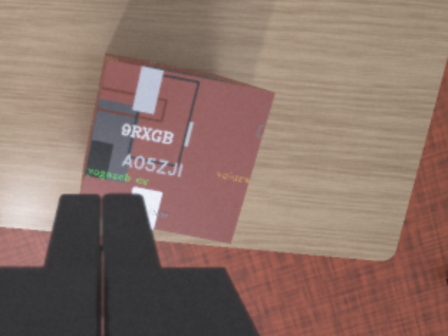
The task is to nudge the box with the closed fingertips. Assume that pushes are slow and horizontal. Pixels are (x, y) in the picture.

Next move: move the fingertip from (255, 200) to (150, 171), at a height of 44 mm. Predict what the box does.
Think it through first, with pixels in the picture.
In the picture, it goes mostly left.
The center of mass is at (158, 133).
The push's line passes below the center of mass.
Pushing left, below the center of mass, turns it clockwise.
Answer: It slides, and turns clockwise by about 45° (seen from above).
